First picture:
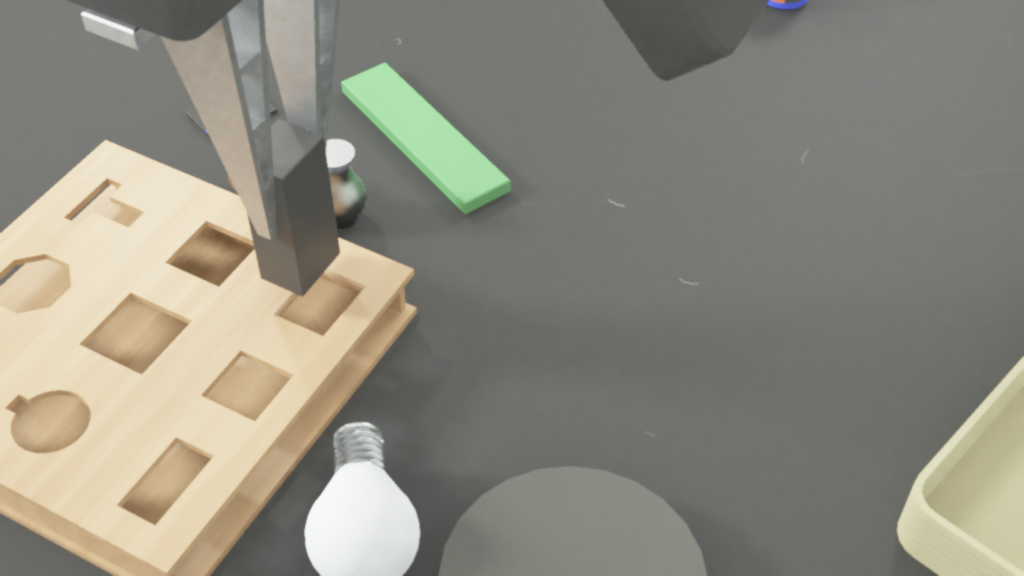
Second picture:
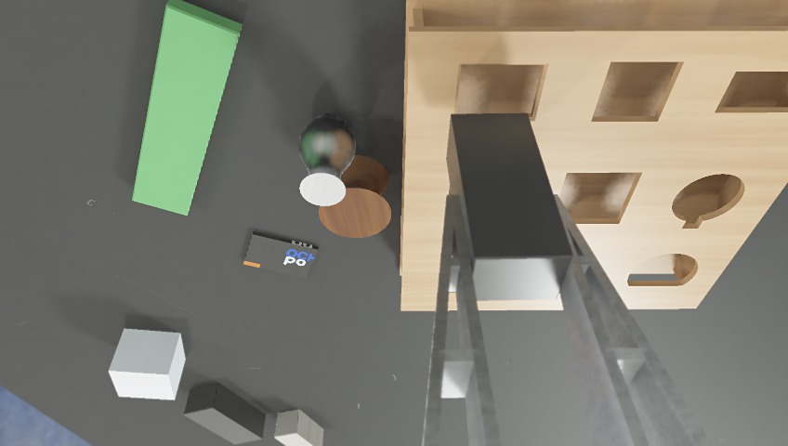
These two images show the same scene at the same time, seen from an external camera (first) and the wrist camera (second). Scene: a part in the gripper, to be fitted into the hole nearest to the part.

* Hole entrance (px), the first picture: [320, 300]
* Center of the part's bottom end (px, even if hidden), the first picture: [301, 266]
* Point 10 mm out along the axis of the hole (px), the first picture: [317, 281]
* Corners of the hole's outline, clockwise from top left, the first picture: [317, 267], [363, 287], [323, 334], [277, 313]
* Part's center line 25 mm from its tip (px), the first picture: [292, 218]
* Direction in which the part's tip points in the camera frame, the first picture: [0.00, 0.66, 0.75]
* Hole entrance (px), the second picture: [498, 93]
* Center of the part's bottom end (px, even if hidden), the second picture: [485, 135]
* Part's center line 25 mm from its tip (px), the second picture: [497, 189]
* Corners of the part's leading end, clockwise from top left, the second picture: [451, 114], [525, 113], [516, 155], [447, 156]
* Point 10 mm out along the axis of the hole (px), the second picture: [503, 112]
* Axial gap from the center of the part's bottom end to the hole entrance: 8.7 mm
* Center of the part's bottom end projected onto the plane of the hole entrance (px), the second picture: [481, 119]
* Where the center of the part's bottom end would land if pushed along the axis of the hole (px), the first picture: [303, 282]

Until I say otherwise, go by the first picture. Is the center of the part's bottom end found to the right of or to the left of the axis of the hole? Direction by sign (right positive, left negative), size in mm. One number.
-4.9

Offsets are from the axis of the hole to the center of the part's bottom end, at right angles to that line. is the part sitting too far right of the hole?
no

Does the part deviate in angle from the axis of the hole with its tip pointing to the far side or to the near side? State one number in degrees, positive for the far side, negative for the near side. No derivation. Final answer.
1

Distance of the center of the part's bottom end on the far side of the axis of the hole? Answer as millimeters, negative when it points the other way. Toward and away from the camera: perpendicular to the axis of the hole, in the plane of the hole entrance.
9.8

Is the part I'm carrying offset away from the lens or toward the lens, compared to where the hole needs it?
It's offset away from the lens.
